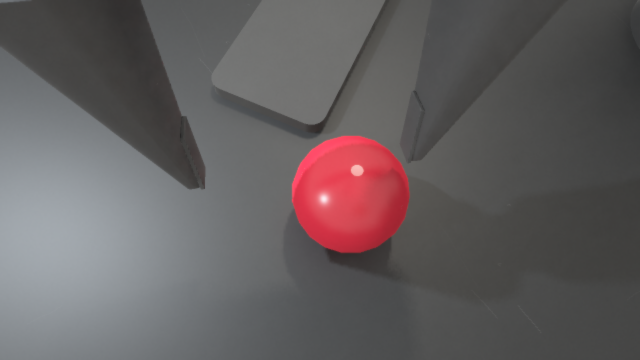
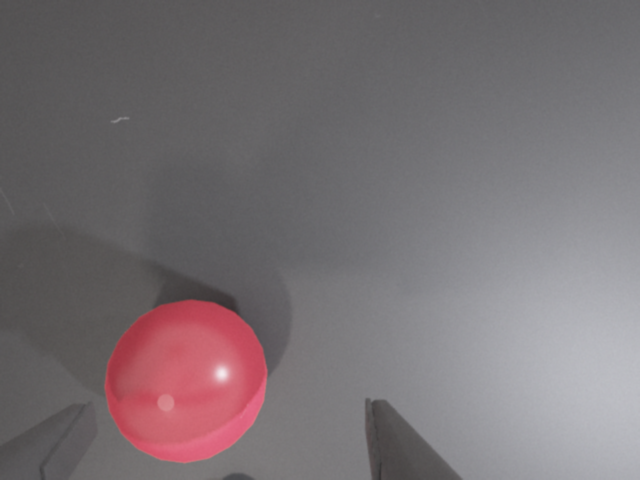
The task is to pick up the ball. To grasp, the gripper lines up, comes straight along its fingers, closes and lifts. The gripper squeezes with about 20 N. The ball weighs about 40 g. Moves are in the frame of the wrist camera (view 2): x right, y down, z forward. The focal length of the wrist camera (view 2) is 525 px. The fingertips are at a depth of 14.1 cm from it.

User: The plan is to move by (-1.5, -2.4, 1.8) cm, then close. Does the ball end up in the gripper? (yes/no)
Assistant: no
